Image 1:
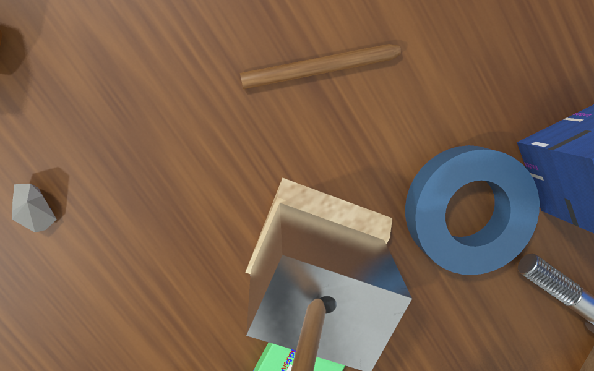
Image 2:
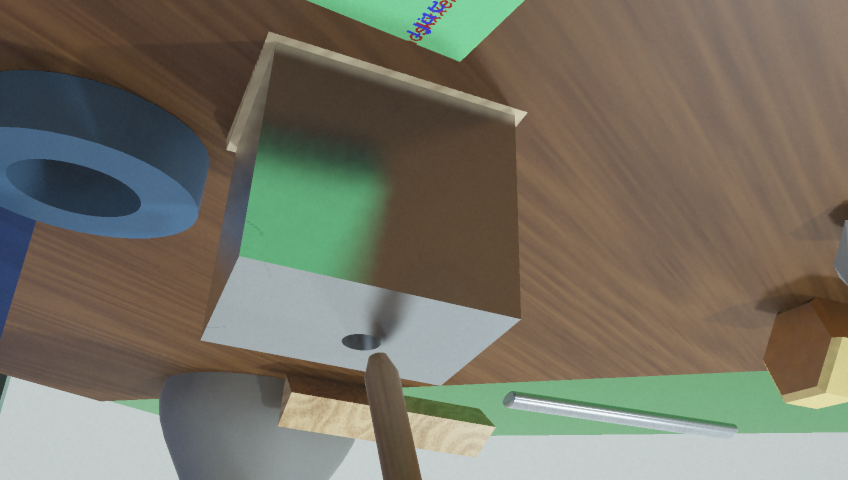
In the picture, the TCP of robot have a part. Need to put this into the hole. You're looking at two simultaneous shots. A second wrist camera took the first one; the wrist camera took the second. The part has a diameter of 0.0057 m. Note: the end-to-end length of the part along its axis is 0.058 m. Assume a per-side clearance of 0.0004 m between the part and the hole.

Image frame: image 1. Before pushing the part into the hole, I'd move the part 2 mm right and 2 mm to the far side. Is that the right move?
Not yet. Tilt the part's rear end 15° right and 4° to the near side, pivoting on its leading end. Then make that move, and push it straight in.
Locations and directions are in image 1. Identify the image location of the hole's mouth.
(326, 304)
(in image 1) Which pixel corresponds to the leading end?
(318, 302)
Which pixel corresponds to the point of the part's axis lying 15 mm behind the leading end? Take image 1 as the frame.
(309, 337)
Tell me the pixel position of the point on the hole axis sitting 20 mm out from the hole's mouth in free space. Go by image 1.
(334, 347)
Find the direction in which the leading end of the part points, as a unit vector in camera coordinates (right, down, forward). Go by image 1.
[0.19, -0.44, 0.88]
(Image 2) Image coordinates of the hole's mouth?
(361, 342)
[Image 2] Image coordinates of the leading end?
(377, 357)
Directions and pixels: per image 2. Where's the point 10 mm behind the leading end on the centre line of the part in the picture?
(389, 412)
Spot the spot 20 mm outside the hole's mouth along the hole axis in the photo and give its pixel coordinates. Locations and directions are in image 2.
(351, 464)
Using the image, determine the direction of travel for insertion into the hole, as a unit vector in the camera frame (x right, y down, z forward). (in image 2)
[0.03, -0.85, 0.52]
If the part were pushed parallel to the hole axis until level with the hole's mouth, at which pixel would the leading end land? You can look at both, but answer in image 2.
(378, 348)
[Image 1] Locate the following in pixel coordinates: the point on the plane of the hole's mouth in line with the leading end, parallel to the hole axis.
(317, 299)
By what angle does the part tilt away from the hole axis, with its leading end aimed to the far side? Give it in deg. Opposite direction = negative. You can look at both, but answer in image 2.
7
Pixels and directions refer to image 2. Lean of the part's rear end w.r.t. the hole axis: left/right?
Right
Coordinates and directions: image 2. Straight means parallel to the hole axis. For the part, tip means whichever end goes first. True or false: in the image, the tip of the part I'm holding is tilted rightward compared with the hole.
False
